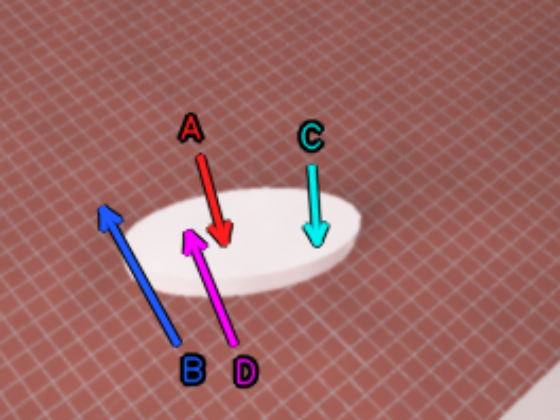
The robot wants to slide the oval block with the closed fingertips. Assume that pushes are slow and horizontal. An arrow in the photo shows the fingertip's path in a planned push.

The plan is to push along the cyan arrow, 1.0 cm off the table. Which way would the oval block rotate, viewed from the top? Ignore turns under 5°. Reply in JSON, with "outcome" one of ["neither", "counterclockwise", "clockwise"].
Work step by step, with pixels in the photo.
The push goes from [311, 167] to [317, 242].
In the photo, it goes mostly down.
The center of mass is at [242, 241].
The push's line passes right of the center of mass.
Pushing down, right of the center of mass, turns it clockwise.
Answer: {"outcome": "clockwise"}
